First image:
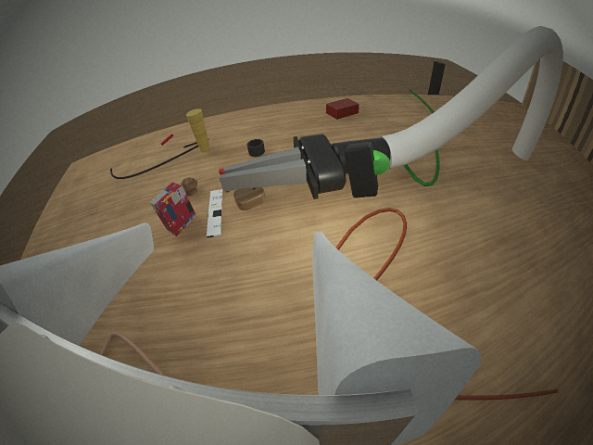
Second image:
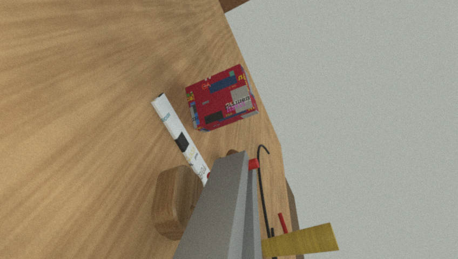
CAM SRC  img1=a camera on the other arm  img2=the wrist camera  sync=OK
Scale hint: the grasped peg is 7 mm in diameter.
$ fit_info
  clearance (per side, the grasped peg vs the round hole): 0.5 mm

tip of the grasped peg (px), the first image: (228, 191)
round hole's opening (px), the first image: (252, 188)
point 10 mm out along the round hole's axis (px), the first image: (250, 182)
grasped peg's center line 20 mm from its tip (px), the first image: (224, 180)
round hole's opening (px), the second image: (194, 212)
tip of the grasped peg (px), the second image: (207, 177)
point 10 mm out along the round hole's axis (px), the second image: (208, 208)
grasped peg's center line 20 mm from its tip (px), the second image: (232, 170)
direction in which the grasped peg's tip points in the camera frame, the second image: [-0.90, 0.32, 0.30]
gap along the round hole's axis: 0.2 mm
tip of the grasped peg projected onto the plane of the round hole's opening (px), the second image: (207, 177)
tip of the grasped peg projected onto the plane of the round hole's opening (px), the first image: (228, 191)

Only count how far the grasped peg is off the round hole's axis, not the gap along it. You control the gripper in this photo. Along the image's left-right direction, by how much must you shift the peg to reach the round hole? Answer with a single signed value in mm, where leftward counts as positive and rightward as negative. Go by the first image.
-33.2 mm
